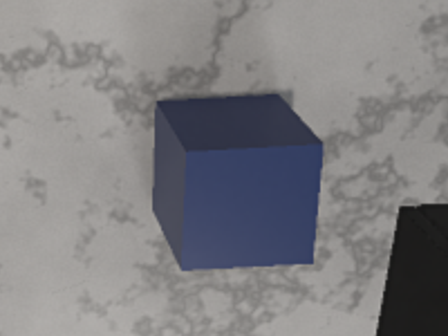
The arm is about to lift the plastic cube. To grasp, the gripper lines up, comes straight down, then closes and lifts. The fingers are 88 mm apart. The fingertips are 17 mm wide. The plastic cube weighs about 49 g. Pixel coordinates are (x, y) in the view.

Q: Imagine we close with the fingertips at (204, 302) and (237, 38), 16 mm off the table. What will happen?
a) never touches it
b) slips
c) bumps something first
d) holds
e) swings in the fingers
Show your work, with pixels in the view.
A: Way in: clear.
The fingers overlap it by 22 mm from their tips.
Width at the pads: 38 mm
Once gripped, the pads press on it head-on.
Weight: about 49 g
Center of mass: (231, 179), 2 mm horizontally from the middle of where it's gripped
The pads can hold that.
Answer: d
